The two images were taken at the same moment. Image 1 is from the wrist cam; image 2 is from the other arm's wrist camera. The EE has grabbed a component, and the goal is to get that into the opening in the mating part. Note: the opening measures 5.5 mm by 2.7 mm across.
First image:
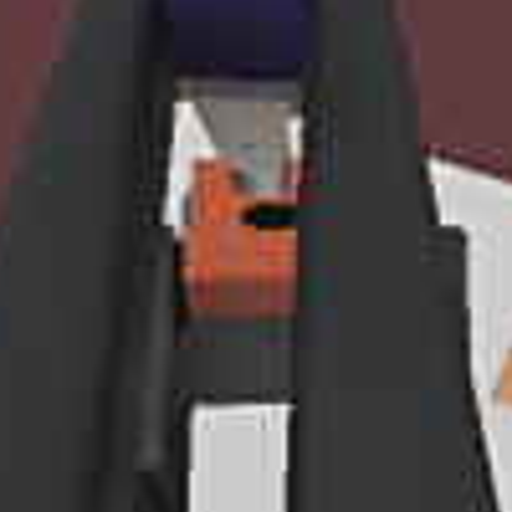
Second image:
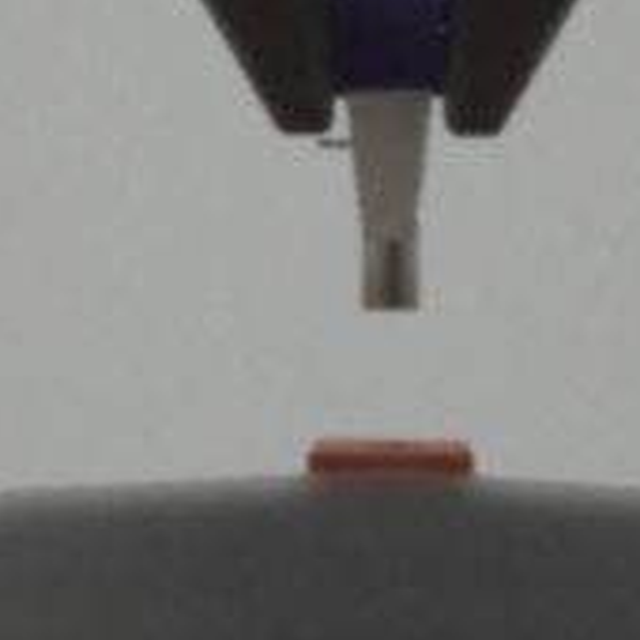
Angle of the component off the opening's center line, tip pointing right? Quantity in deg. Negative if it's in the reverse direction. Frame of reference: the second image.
0
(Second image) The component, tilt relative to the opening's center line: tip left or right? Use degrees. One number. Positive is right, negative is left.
0
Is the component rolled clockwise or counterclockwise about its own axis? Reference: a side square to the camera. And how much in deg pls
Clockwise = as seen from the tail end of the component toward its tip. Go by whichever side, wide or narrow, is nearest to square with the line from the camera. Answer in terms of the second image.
Hard to tell from this view: probably between 11° clockwise and 19° counterclockwise. I'd look again from closer, or from another side.
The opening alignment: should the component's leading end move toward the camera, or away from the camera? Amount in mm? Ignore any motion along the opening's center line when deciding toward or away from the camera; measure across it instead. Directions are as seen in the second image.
Away, 4 mm
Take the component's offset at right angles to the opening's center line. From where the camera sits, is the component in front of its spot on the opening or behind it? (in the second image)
in front
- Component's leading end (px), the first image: (261, 185)
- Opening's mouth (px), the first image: (273, 216)
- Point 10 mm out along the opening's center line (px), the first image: (267, 156)
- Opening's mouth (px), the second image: (391, 445)
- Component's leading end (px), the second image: (390, 309)
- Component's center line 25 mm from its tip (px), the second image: (389, 17)
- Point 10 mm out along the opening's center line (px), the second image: (392, 331)
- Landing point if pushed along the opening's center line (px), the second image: (388, 449)
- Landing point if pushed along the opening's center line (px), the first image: (269, 256)
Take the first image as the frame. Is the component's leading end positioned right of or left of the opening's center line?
Left
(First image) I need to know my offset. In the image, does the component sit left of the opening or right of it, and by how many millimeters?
Left of it, 1 mm
